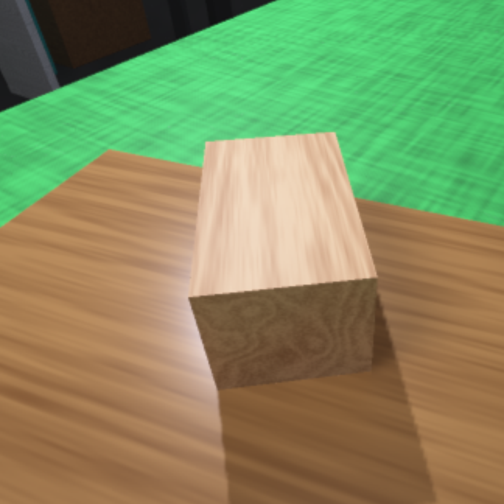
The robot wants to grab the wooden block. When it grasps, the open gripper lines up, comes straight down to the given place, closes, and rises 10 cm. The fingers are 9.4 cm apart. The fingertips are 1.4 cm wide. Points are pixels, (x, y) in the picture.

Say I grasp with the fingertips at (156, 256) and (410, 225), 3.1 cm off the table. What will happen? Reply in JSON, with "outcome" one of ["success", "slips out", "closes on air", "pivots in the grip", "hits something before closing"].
{"outcome": "success"}
